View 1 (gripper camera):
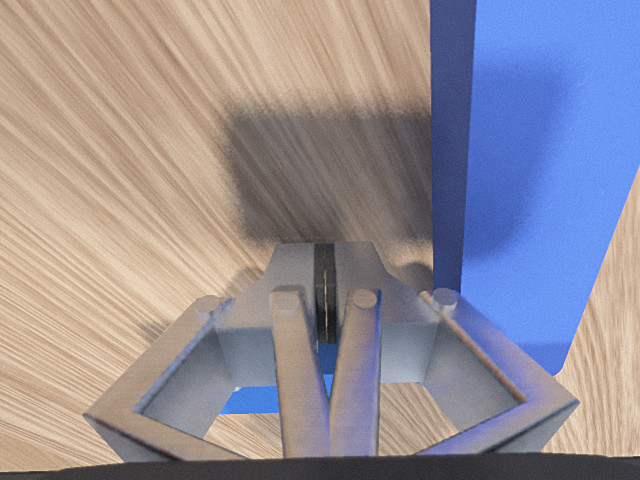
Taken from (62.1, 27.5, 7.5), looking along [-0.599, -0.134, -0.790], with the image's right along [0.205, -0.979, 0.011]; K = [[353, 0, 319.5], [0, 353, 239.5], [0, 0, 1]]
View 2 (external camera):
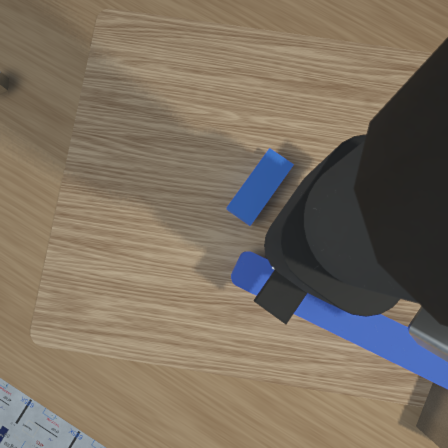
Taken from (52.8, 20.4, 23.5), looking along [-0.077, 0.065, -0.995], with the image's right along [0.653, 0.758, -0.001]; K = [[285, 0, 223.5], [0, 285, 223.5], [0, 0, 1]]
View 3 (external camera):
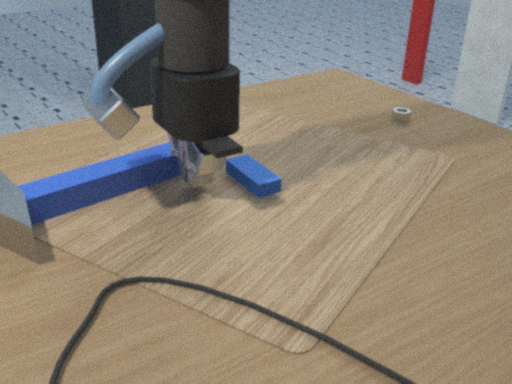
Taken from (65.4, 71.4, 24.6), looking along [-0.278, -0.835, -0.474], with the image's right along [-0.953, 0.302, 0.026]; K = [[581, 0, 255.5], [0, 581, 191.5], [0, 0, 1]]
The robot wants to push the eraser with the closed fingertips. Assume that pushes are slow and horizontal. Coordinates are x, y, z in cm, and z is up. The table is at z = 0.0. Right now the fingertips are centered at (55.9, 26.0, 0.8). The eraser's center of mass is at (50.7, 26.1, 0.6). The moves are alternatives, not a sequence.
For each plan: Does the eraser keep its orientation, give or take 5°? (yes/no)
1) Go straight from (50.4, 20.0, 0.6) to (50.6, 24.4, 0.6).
yes
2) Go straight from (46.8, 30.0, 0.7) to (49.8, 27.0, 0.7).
no
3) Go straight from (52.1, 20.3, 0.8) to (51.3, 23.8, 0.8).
yes
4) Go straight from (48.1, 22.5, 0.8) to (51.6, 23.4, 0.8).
no
